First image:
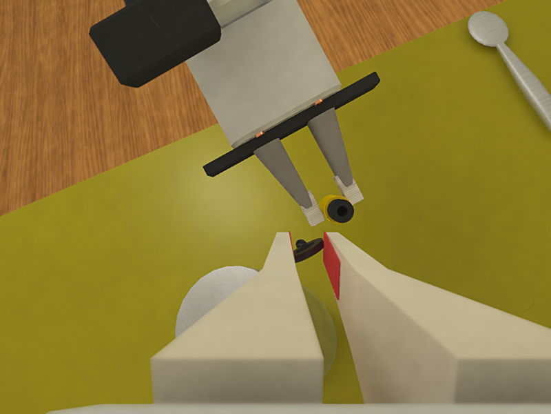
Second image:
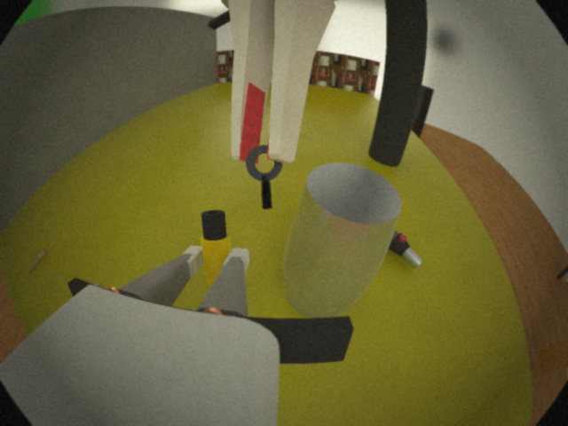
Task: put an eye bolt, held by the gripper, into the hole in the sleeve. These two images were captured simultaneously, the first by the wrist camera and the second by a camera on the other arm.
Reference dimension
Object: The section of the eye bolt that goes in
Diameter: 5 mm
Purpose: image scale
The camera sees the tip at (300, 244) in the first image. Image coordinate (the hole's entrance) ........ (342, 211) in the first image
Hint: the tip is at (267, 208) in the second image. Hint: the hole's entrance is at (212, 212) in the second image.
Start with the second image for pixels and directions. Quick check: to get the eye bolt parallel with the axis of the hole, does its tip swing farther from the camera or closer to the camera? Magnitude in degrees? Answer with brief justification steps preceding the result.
If it were straight, the eye bolt would be seen about 78° from end-on
It's seen about 79° from end-on
Its back end leans 79 - 78 = 1° farther from the camera, so its tip points closer to the camera
=> Farther, 1 degree
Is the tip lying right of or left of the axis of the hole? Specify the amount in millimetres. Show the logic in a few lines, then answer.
Tip at (267, 208), hole at (212, 212)
Gap along the axis ≈ 1.2 mm
Pushed straight in, it lands at (267, 210)
Its miss has a component of 54.7 px right
Scale that way ≈ 2.16 px/mm
Offset = 54.7 / 2.16 = 25.3 mm
=> Right, 25.3 mm
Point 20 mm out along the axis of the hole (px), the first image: (350, 214)
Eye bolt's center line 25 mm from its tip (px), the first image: (308, 252)
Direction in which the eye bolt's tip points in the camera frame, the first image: [-0.06, -0.03, 1.00]
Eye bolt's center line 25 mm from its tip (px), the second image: (263, 153)
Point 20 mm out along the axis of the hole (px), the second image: (210, 168)
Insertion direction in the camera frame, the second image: [-0.01, 0.97, 0.23]
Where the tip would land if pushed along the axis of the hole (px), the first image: (300, 243)
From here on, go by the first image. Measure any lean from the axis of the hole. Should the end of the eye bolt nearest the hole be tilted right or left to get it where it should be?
right
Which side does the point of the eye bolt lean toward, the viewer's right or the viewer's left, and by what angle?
The viewer's left, 3°
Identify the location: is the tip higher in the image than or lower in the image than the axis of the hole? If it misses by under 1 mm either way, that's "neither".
Lower
